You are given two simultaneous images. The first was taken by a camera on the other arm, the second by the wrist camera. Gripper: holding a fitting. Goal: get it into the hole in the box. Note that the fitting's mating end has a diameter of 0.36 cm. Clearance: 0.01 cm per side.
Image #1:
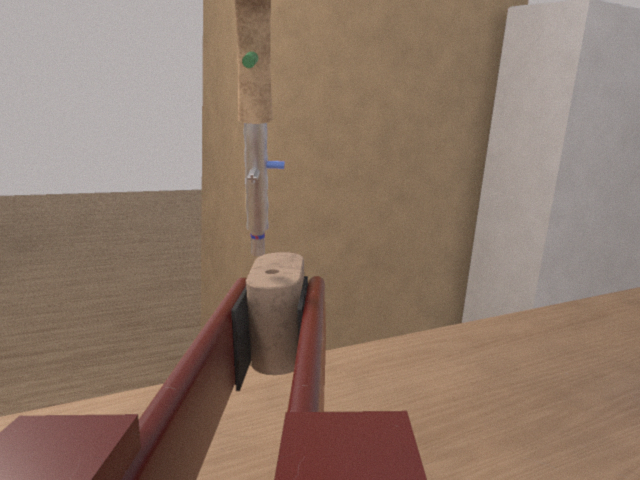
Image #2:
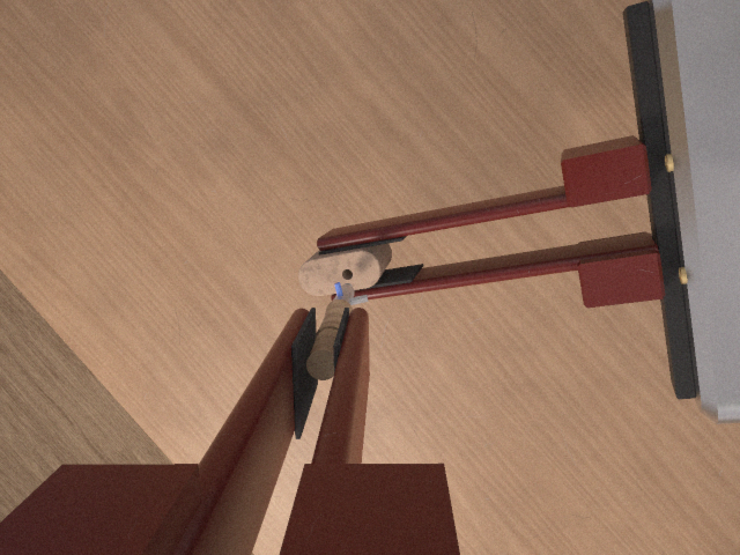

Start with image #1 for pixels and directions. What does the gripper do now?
Tilt the fitting's rear end 11° away from the camera, pivoting on its leading end. Shift the fitting 3.4 mm right. Then slide it straight in.
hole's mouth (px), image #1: [272, 271]
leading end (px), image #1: [258, 253]
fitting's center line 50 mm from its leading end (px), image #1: [253, 50]
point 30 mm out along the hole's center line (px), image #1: [266, 156]
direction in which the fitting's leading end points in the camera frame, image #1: [-0.03, 0.90, 0.44]
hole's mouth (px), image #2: [347, 274]
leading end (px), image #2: [347, 287]
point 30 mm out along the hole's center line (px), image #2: [324, 302]
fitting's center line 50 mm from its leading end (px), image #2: [335, 326]
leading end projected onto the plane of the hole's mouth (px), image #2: [351, 283]
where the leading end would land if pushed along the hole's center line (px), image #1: [259, 272]
